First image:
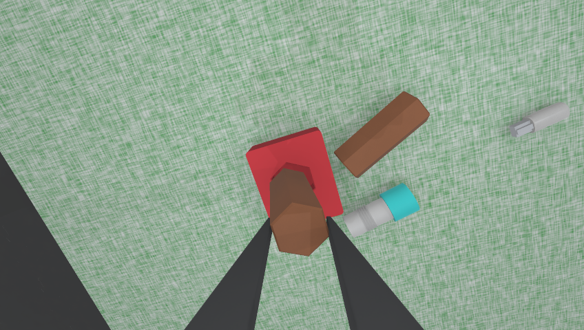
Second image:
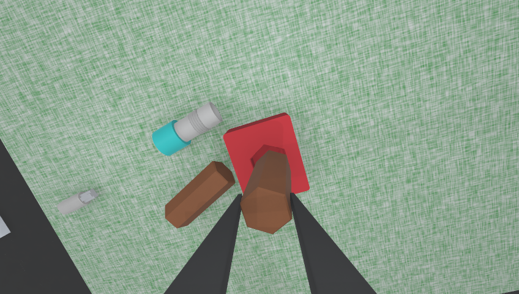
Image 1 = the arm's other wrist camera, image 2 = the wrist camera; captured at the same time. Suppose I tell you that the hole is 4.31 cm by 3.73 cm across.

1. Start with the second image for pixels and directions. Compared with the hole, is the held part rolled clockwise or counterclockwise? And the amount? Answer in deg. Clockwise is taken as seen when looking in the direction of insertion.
1° clockwise
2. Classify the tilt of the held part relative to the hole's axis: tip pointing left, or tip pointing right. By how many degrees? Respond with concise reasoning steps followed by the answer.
Tip at x=273, y=166
50 mm back along its center line: x=269, y=187
If it were straight, that would be at x=276, y=185
The difference has a component of 6.5 px left
At about 1.2 px/mm, that's 6.5 / 1.2 = 5.4 mm
Its back end leans asin(5.4 / 50) = 6° that way, so its tip points right
Final answer: 6° right
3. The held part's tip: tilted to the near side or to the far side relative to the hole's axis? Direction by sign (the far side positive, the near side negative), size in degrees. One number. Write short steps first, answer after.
Tip at x=273, y=166
50 mm back along its center line: x=269, y=187
If it were straight, that would be at x=276, y=185
The difference has a component of 1.4 px to the far side
At about 1.11 px/mm, that's 1.4 / 1.11 = 1.3 mm
Its back end leans asin(1.3 / 50) = 1° that way, so its tip points to the near side
Final answer: -1
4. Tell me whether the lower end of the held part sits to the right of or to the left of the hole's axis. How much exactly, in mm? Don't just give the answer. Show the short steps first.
Tip at x=273, y=166, hole at x=270, y=163
Gap along the axis ≈ 7.5 mm
Pushed straight in, it lands at x=273, y=163
Its miss has a component of 3.3 px right
Scale that way ≈ 0.92 px/mm
Offset = 3.3 / 0.92 = 3.6 mm
Final answer: 3.6 mm right
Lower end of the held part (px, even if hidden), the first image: x=289, y=186
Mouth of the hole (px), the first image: x=293, y=183
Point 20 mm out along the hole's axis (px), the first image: x=293, y=191
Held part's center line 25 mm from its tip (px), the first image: x=291, y=195
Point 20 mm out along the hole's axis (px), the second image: x=270, y=170
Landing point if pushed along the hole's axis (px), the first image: x=289, y=183
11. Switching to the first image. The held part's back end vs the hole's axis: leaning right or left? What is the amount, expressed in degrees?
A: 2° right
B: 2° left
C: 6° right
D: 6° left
C
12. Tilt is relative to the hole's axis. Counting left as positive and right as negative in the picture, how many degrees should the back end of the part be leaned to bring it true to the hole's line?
6°
